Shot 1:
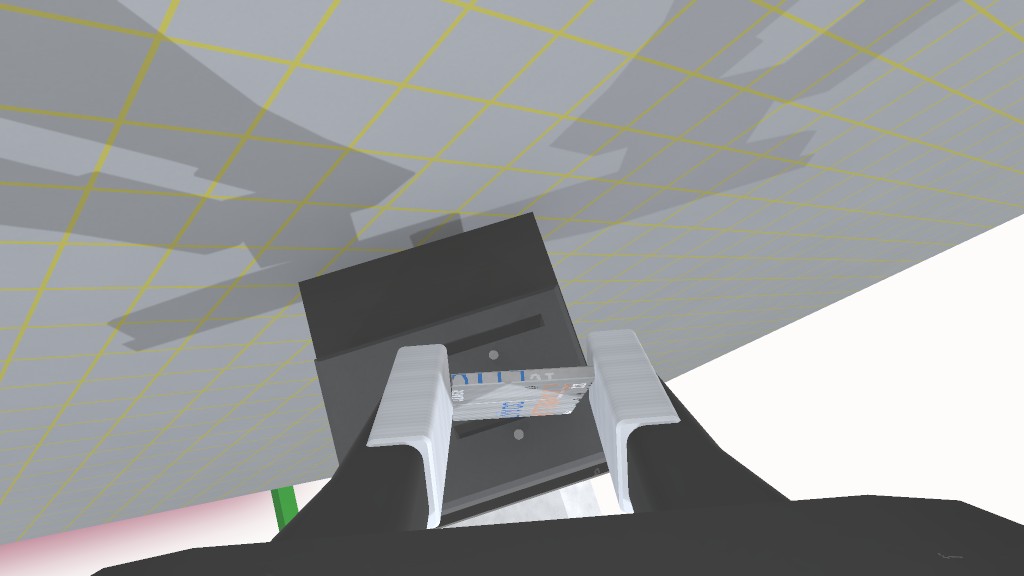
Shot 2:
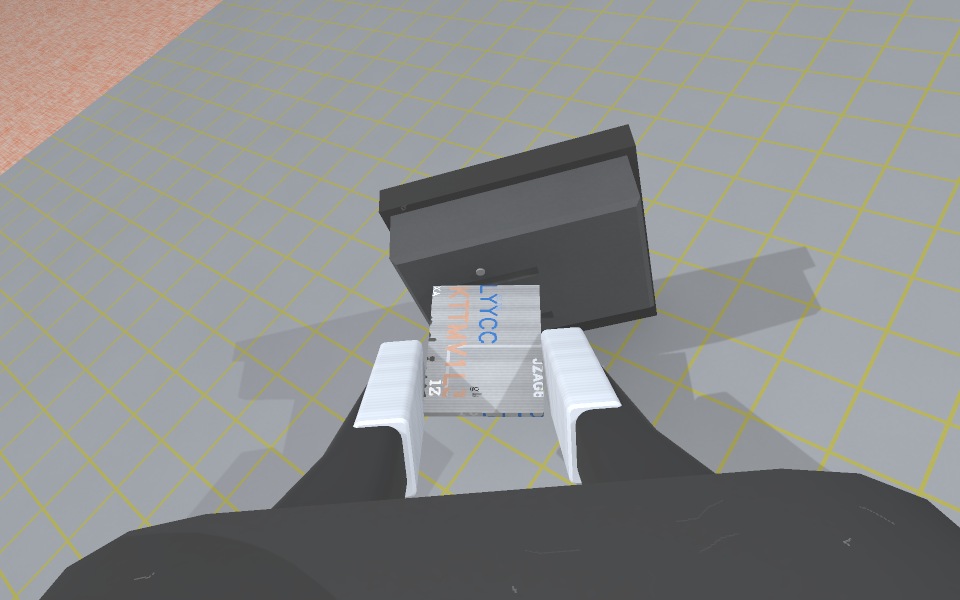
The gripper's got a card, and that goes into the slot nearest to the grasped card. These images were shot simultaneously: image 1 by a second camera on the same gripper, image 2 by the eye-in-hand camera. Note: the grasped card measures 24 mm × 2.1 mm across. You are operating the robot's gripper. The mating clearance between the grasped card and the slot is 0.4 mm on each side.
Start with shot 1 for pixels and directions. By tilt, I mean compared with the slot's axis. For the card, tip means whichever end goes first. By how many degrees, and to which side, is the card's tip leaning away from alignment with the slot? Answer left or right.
5.0 degrees, left
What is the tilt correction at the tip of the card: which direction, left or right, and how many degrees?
Right, 5.0°
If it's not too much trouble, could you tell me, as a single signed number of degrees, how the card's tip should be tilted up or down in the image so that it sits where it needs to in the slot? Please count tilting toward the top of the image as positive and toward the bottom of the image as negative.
+1.7°
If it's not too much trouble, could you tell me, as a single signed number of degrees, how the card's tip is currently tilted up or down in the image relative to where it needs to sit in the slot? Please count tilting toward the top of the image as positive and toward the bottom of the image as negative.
-1.7°
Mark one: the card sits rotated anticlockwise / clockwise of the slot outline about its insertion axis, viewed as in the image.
clockwise
